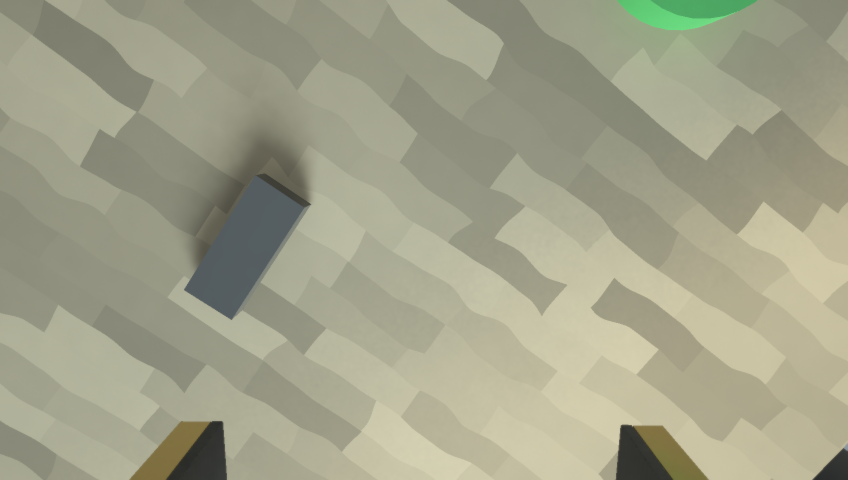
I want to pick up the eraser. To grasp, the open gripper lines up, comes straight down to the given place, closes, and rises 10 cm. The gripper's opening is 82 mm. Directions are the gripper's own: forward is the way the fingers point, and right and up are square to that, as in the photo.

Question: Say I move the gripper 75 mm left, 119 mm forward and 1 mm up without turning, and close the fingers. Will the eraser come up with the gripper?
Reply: Yes

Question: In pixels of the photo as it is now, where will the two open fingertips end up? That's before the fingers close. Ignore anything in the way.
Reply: (160, 290) and (346, 292)

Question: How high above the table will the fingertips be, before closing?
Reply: 3 mm

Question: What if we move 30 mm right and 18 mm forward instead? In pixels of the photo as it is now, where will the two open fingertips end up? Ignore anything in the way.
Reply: (377, 415) and (710, 418)

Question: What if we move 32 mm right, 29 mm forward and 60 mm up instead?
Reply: (388, 166) and (724, 169)

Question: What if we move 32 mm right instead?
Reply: (378, 461) and (767, 465)

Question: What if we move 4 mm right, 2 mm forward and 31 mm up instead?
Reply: (243, 318) and (646, 322)
